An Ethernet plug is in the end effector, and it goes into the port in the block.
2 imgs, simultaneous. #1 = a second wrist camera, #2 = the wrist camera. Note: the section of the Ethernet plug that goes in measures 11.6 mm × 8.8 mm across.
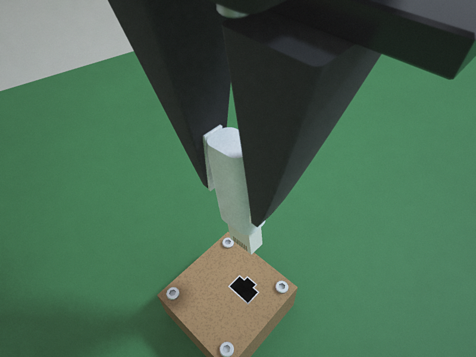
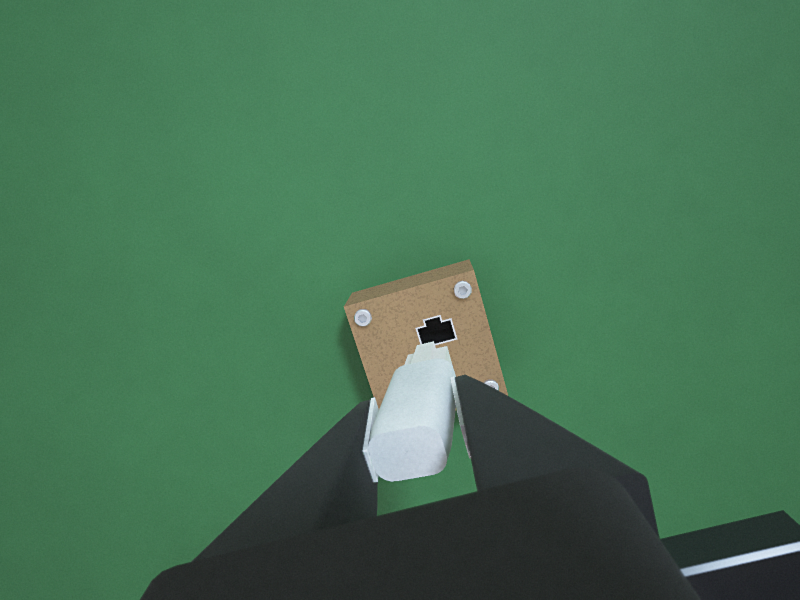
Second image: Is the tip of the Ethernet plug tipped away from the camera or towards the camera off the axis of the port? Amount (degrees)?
1.3° towards

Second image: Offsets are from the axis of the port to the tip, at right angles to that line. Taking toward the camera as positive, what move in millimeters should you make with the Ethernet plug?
-3.5 mm

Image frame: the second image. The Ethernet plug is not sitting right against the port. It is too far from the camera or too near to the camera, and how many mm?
Too near to the camera, by 3.5 mm.

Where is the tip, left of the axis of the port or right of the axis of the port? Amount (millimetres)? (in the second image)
2.1 mm left

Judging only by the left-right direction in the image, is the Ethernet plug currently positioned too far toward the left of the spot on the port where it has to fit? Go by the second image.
Yes

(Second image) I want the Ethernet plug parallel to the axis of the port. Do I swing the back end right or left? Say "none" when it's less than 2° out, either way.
right

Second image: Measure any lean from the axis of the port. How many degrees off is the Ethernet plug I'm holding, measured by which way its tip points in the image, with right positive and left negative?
5.4°

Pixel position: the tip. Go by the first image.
[246, 241]

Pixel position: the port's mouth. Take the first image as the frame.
[243, 289]

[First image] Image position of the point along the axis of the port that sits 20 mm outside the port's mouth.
[242, 269]

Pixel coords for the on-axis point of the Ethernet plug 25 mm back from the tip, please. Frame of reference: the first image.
[240, 200]

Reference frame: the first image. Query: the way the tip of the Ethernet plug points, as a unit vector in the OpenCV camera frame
[0.10, 0.72, 0.69]

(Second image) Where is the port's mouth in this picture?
[436, 333]

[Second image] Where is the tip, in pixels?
[430, 360]

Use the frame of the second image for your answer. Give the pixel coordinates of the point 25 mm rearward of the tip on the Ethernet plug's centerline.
[421, 398]

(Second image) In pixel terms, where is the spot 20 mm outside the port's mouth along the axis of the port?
[437, 352]

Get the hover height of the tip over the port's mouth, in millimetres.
37.1

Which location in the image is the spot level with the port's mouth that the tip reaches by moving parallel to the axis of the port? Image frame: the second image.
[430, 324]

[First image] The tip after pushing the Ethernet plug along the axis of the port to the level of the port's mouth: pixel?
[247, 282]
